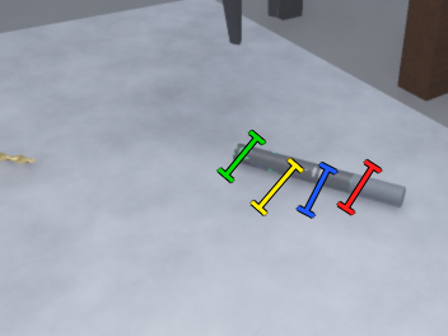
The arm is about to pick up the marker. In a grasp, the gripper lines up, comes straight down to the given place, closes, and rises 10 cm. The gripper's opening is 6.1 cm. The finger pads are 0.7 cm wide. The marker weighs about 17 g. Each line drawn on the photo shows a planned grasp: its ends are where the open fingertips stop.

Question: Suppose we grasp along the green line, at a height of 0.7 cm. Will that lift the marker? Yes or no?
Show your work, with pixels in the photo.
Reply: Open fingertips: (225, 175) and (256, 137)
Way in: clear.
The fingers overlap it by 0.9 cm from their tips.
Width at the pads: 1.5 cm
Once gripped, the pads press on it head-on.
Weight: about 17 g
Center of mass: (316, 173), 6.6 cm horizontally from the middle of where it's gripped
The pads can hold that.
Answer: Yes
